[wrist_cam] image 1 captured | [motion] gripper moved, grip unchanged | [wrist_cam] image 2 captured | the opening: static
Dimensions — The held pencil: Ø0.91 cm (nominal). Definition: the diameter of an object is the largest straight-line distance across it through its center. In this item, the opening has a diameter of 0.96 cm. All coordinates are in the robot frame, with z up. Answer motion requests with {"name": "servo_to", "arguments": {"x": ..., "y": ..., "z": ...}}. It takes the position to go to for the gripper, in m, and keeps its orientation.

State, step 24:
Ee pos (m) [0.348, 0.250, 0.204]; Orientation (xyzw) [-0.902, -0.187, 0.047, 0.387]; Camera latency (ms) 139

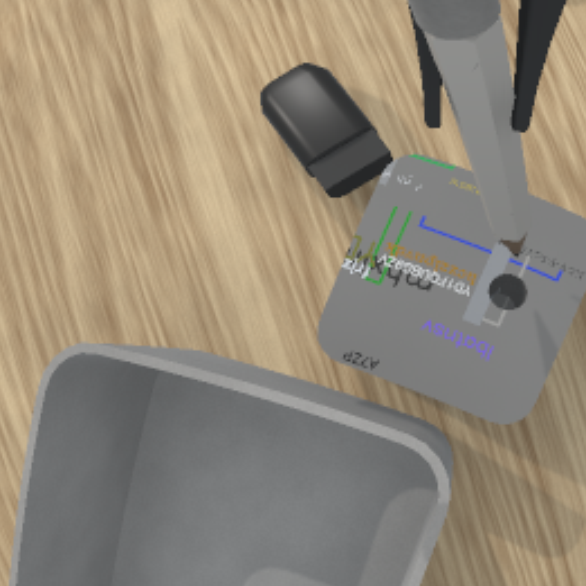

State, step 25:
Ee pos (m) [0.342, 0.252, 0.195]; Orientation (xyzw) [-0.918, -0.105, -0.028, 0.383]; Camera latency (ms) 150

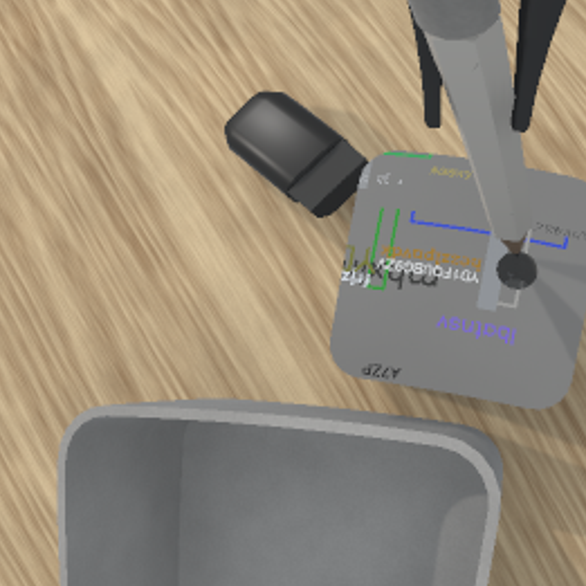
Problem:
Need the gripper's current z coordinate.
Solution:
0.195 m
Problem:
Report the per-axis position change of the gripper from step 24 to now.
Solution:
[-0.006, 0.002, -0.009]
